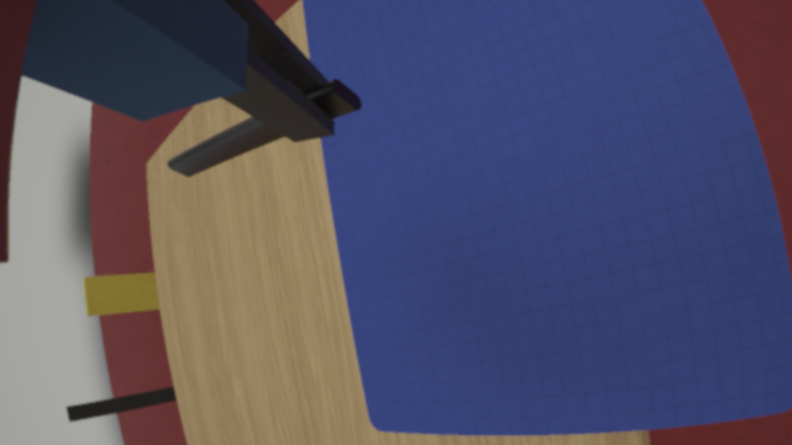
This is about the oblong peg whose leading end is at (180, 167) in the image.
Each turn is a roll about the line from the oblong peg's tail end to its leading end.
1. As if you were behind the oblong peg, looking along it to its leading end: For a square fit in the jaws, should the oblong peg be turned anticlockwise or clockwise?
Anticlockwise
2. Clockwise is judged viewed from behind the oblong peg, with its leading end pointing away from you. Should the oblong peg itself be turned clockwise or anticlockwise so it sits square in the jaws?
Anticlockwise
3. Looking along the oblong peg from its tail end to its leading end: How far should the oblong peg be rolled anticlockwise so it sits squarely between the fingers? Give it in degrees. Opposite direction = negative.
17
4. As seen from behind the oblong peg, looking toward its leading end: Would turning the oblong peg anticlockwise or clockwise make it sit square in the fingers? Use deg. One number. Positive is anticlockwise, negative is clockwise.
17
